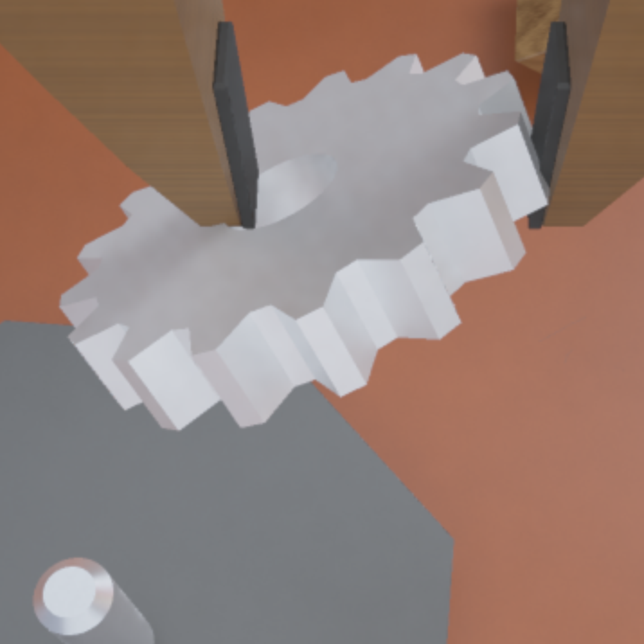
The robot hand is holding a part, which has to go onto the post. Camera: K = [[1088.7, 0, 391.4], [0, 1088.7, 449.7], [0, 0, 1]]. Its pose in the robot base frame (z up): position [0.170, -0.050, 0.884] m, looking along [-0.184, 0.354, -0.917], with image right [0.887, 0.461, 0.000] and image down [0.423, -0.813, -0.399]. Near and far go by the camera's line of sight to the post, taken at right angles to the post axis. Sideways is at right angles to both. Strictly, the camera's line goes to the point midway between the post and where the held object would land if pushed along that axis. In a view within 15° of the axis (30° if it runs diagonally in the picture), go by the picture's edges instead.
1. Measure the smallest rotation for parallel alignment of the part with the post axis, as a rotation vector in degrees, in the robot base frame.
[10, 33, 0]

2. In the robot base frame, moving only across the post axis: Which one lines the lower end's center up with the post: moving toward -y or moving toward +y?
-y

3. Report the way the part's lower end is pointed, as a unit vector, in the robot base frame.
[0.54, -0.17, -0.83]

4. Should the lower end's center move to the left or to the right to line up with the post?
Left

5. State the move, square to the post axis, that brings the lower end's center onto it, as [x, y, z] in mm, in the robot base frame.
[-24.0, -36.4, 0.0]

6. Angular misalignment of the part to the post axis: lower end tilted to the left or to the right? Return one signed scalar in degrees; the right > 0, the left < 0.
10

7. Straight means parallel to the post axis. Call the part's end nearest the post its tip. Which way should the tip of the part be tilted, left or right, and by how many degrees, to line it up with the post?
Left, 10 degrees

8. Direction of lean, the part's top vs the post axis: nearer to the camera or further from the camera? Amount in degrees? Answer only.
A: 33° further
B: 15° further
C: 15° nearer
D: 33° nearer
A

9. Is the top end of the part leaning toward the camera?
No

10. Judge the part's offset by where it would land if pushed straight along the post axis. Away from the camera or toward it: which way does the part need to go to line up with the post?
toward
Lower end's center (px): (317, 259)
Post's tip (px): (69, 591)
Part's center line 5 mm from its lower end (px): (296, 221)
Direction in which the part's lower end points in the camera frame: [0.40, 0.69, 0.60]
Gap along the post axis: 52.5 mm
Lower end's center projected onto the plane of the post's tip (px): (339, 455)
